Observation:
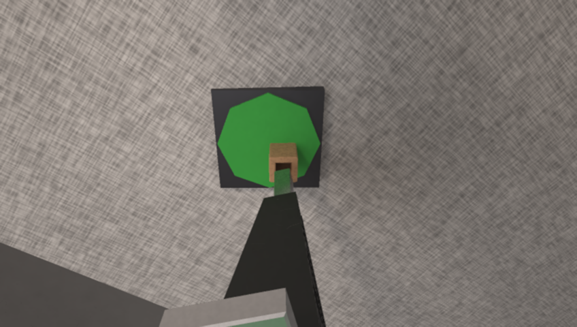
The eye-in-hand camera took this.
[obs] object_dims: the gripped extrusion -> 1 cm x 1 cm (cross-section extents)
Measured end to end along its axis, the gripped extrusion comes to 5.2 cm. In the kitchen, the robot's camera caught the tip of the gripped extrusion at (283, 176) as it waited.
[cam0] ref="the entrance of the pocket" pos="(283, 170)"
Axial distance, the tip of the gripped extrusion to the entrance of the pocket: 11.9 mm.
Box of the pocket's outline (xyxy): [275, 163, 291, 177]
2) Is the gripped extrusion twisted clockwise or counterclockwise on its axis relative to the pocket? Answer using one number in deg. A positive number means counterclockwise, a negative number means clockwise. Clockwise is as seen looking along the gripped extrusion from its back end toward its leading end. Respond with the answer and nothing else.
13.0
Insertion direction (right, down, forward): [-0.03, -0.46, 0.89]
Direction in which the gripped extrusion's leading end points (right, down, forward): [-0.03, -0.46, 0.89]
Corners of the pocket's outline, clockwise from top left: (275, 163), (291, 163), (291, 177), (275, 177)
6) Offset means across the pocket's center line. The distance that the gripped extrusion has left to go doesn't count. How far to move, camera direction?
1.9 mm away from the camera.
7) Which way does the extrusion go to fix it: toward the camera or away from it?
Away from the camera, 1.9 mm.
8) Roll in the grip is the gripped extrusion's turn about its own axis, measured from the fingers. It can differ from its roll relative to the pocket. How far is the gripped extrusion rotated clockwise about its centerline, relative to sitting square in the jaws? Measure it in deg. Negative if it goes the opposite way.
0.0
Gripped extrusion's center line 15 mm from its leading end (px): (284, 189)
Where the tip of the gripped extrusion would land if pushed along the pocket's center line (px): (283, 167)
